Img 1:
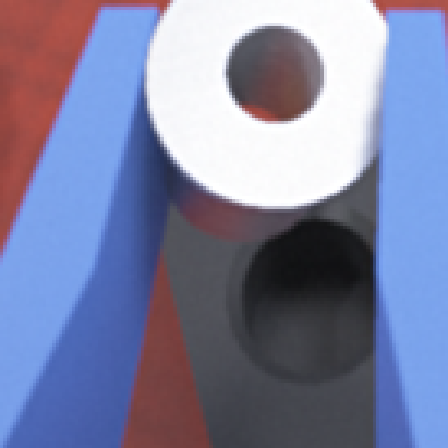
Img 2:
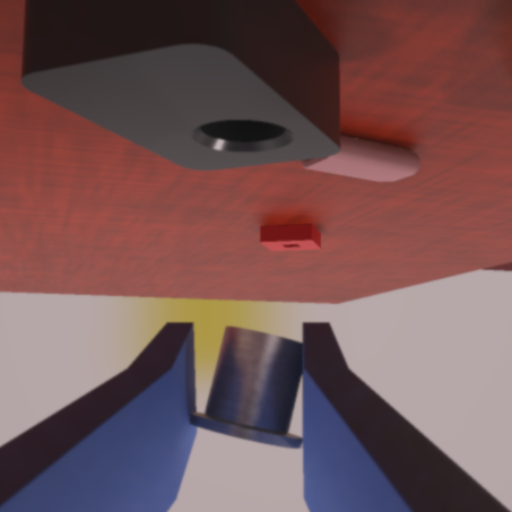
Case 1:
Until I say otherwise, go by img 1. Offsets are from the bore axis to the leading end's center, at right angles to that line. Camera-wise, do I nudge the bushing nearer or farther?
nearer

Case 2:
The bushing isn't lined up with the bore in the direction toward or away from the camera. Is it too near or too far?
Too far

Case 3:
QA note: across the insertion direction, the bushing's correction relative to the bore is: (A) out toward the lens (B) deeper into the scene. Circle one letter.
A

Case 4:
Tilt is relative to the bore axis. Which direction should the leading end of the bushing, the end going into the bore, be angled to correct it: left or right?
right

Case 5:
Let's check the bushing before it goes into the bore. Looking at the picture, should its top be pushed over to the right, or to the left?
Left

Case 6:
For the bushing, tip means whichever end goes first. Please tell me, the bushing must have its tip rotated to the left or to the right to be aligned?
To the right.

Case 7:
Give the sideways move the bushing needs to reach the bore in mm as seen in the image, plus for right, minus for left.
+5.0 mm

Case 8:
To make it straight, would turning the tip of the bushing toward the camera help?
Yes

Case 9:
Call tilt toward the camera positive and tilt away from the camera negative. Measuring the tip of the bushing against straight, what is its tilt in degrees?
-4°

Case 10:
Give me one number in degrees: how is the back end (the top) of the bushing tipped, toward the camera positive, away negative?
+4°
